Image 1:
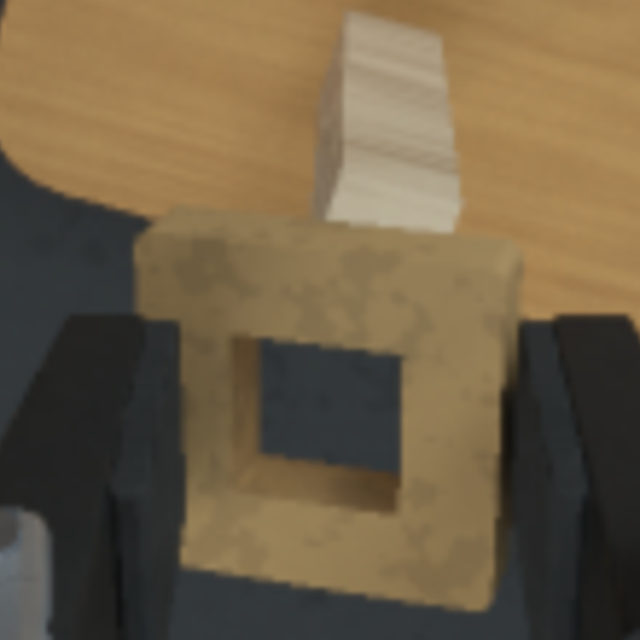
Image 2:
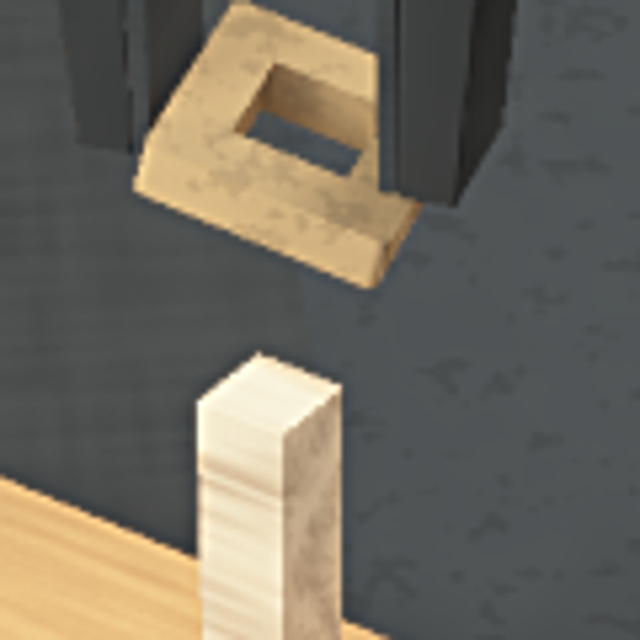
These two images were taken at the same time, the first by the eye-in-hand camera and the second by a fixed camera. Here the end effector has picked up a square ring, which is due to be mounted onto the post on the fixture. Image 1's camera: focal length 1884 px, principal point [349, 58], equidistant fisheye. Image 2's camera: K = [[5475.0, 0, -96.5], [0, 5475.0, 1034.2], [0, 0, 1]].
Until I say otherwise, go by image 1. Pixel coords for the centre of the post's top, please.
[383, 242]

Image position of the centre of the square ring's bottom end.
[339, 389]

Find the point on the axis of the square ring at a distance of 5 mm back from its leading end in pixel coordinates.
[318, 420]

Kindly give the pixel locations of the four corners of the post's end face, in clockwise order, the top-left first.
[341, 171], [461, 204], [424, 311], [307, 280]

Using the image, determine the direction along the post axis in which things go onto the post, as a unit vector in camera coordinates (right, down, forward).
[0.01, -0.32, 0.95]

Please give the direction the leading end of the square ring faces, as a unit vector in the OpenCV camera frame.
[0.27, -0.24, 0.93]

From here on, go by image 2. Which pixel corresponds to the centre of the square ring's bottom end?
[296, 167]

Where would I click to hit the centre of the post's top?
[269, 394]

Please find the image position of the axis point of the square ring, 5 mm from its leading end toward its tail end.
[308, 126]

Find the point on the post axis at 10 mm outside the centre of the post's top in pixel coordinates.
[268, 306]

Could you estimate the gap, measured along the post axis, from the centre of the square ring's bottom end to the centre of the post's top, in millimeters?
26.3 mm

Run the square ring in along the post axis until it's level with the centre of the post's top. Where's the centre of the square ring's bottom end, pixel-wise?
[298, 406]

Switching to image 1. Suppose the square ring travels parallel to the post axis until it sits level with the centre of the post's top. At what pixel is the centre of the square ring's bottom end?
[343, 230]

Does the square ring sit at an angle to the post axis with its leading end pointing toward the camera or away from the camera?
Away

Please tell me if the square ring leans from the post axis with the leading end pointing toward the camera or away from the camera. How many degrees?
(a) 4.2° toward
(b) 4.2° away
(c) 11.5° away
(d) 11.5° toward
b

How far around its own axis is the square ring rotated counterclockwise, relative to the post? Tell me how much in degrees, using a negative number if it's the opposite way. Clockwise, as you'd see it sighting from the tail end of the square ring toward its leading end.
+16.4

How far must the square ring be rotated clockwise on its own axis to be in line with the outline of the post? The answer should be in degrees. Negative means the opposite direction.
+16.4

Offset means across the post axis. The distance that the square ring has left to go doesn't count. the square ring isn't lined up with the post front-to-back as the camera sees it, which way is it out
forward, toward the camera

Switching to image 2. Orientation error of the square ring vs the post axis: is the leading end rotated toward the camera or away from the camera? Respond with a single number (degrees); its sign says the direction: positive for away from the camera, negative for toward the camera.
+9.2

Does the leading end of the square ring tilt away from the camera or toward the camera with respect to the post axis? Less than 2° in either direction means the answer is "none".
Away
